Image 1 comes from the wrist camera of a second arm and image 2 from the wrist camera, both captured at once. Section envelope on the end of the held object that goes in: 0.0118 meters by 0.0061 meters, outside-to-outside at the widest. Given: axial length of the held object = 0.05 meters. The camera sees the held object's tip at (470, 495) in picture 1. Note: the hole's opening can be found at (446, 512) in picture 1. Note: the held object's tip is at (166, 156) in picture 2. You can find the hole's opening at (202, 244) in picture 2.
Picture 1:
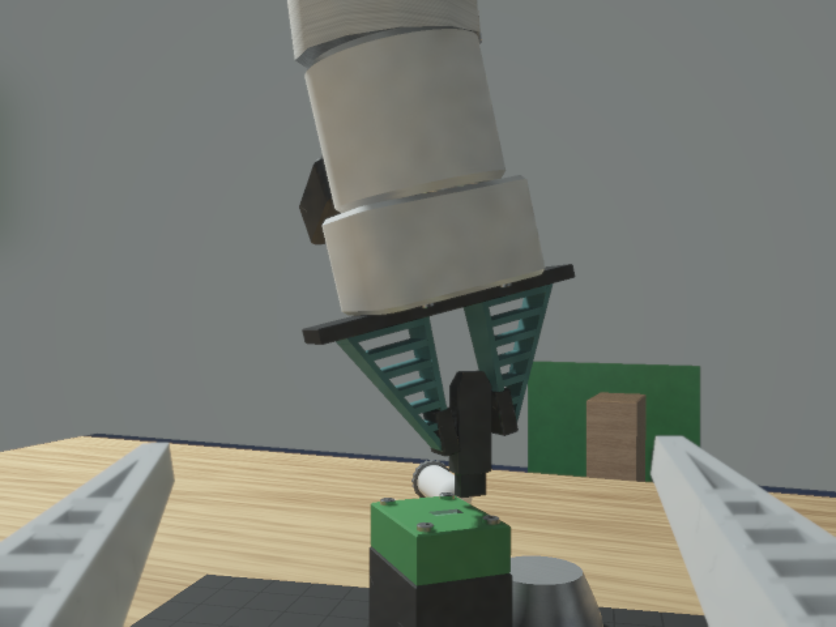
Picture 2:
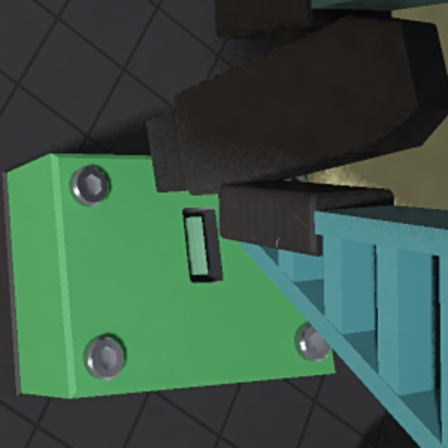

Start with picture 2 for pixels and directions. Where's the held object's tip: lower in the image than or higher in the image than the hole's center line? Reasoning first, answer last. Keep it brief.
Leading end at (166, 156), hole at (202, 244)
Gap along the axis ≈ 3.7 mm
Pushed straight in, it lands at (153, 160)
Its miss has a component of 93.8 px toward the top of the picture
Scale that way ≈ 6.11 px/mm
Offset = 93.8 / 6.11 = 15.4 mm
=> Higher
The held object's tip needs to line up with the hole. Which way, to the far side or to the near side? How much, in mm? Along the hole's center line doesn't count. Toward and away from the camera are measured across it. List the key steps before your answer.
Picture 2: leading end at (166, 156), hole at (202, 244)
Picture 1: leading end at (470, 495), hole at (446, 512)
Let g be the gap along the axis, d the offset away from picture 2's camera, and s the offset downward in picture 2
s ≈ -15.3 mm
In picture 2 it looks -2.7 mm out along the axis: 0.6 g + 0.8 d + 0.07 s = -2.7
In picture 1 it looks 6.8 mm out along the axis: 0.97 g - 0.2 d - 0.14 s = 6.8
Solving: g = 3.8 mm, d = -4.9 mm
=> Far side, 4.9 mm
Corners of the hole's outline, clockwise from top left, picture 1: (428, 511), (457, 508), (464, 512), (435, 515)
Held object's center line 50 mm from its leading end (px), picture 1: (470, 371)
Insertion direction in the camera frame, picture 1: [0.00, 1.00, 0.01]
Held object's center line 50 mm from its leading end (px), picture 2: (426, 66)
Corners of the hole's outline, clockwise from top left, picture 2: (181, 207), (215, 207), (224, 282), (190, 283)
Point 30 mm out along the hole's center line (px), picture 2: (339, 221)
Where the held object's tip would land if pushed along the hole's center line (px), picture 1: (470, 504)
